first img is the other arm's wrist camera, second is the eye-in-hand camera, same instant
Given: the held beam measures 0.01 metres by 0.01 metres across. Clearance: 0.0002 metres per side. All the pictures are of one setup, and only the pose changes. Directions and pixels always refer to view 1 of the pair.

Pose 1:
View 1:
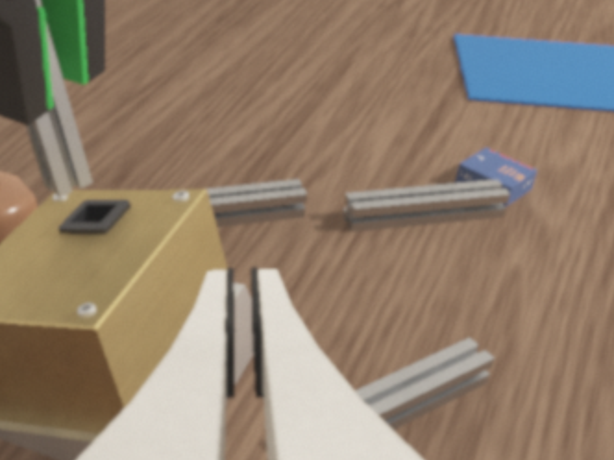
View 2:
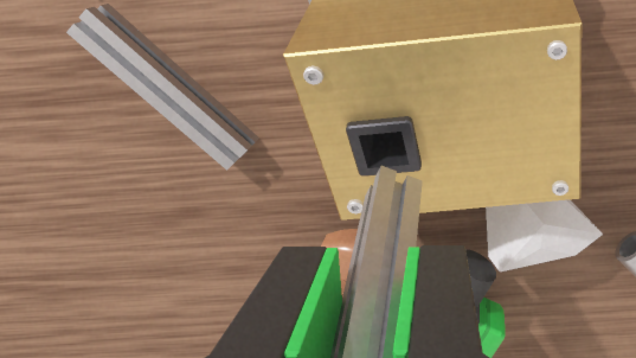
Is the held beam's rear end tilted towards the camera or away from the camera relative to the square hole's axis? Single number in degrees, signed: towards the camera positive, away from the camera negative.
1

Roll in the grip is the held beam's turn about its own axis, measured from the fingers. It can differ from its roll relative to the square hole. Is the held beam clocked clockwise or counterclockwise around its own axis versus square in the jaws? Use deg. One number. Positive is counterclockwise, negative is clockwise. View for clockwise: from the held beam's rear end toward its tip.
-26

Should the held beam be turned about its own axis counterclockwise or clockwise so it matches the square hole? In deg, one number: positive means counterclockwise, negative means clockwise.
33

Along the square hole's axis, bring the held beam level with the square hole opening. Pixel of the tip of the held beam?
[80, 218]

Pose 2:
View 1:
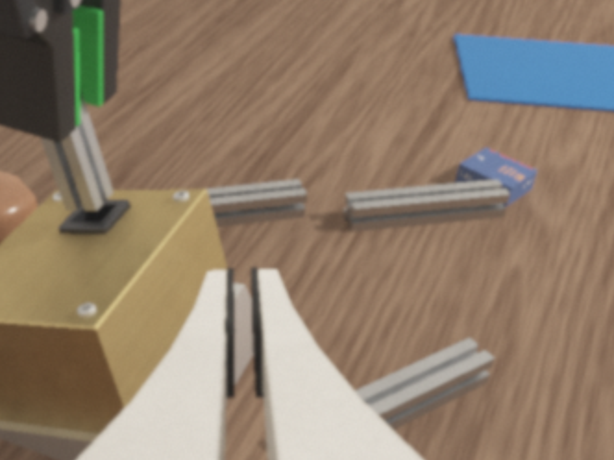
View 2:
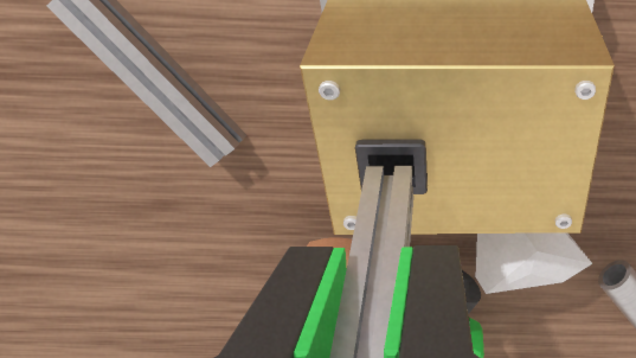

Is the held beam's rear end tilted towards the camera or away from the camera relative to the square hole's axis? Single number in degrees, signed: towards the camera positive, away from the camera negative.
0

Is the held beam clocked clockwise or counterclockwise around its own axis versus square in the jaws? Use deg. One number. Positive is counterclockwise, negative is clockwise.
0

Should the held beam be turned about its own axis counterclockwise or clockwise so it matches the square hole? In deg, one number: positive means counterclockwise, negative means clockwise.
0

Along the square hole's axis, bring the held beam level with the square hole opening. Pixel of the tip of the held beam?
[93, 213]

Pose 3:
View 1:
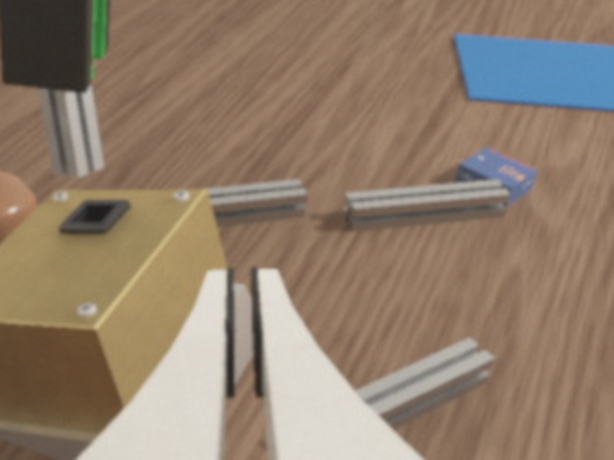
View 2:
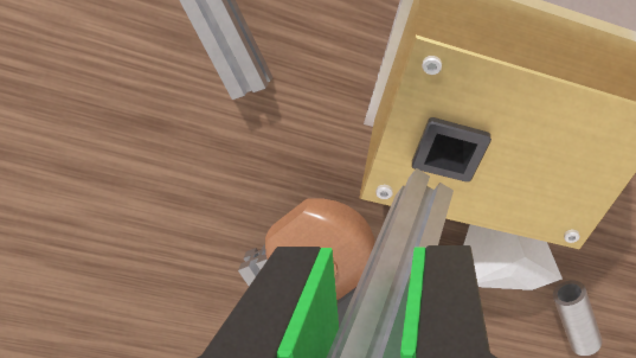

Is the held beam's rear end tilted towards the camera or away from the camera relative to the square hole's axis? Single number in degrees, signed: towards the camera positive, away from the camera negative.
-8

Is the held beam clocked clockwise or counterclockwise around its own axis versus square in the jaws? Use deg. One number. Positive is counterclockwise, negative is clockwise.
-32

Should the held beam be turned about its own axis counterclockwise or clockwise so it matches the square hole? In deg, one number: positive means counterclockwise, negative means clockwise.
12

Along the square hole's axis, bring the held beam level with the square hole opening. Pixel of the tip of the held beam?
[89, 204]
